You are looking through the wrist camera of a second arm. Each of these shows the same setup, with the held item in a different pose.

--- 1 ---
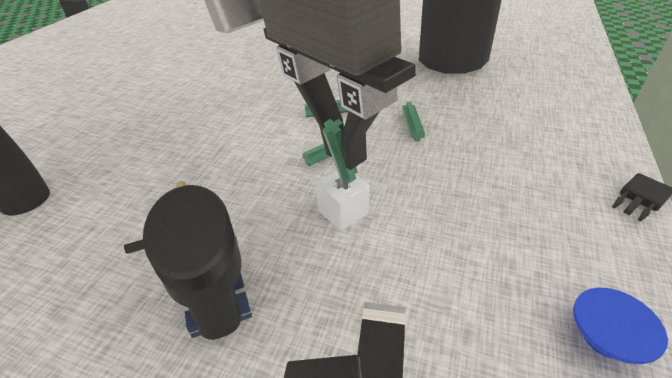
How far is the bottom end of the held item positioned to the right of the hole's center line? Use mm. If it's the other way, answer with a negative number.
4.0
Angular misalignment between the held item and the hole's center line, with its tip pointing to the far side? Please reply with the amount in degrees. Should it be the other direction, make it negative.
15
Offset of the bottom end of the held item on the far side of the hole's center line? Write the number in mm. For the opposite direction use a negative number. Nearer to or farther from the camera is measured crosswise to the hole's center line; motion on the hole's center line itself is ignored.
2.9
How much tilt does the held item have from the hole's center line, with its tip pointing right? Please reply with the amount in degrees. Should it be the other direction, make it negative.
11
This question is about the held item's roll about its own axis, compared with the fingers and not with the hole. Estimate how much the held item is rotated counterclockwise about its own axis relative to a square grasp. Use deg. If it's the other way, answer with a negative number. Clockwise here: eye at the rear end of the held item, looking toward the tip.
-9
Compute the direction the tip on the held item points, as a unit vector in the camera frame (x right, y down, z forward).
[0.22, 0.54, 0.81]

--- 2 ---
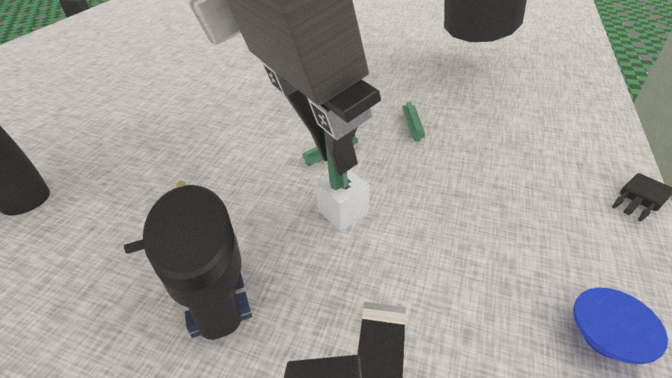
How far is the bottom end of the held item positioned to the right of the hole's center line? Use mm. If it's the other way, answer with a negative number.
-2.4
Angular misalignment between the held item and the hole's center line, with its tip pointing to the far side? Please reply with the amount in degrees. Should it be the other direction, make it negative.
3
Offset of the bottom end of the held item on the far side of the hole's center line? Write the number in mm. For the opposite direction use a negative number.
-1.8
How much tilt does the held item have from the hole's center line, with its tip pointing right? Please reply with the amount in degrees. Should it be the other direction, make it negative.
2
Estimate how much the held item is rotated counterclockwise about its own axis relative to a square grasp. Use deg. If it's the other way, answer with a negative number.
22
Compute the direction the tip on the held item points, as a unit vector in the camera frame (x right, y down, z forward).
[0.06, 0.71, 0.70]

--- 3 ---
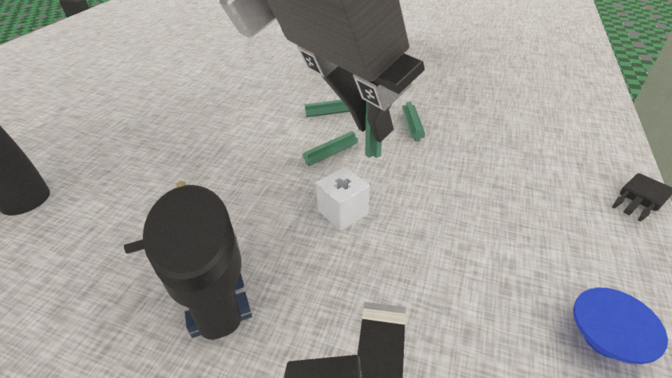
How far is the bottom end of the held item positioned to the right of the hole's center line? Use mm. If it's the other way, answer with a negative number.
19.5
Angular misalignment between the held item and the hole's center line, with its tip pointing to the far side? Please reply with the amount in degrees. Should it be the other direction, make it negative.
0
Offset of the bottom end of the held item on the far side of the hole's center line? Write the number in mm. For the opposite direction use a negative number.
27.8
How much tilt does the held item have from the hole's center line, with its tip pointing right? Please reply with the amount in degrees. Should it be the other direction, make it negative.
0
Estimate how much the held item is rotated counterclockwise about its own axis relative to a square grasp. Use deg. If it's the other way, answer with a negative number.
0
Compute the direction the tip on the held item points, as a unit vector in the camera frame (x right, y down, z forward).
[0.03, 0.75, 0.66]
